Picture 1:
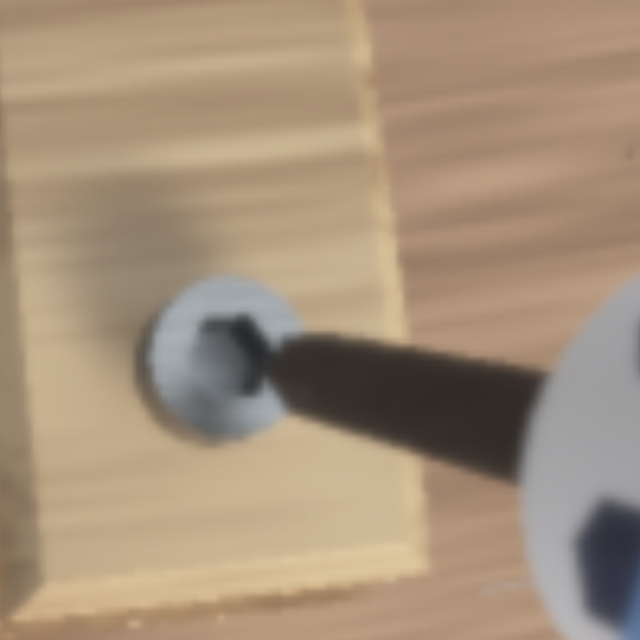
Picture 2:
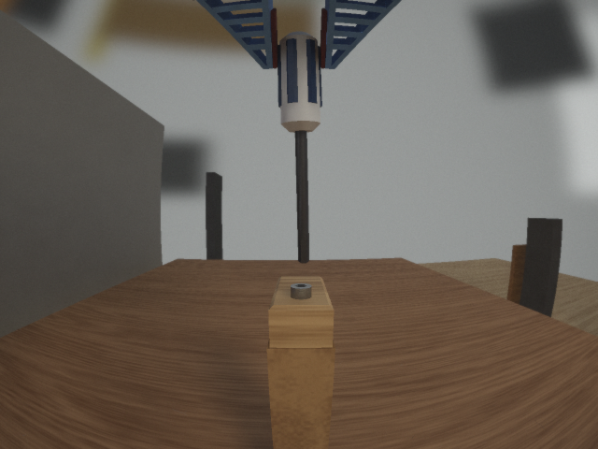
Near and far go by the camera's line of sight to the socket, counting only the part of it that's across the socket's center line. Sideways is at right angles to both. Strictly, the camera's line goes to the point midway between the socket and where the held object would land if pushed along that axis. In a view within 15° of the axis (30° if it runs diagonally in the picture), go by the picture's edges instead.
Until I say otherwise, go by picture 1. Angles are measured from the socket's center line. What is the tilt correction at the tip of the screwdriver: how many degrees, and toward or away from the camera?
5° toward the camera
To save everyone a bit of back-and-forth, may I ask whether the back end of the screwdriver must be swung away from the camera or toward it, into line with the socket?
Away
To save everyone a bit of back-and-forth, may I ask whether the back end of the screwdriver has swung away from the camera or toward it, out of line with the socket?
Toward
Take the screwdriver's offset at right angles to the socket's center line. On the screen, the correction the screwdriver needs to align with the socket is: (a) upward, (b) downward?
(a) upward
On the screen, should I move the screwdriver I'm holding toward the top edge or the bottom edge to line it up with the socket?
top
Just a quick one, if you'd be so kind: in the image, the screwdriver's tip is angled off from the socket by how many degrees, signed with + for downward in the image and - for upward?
-9°
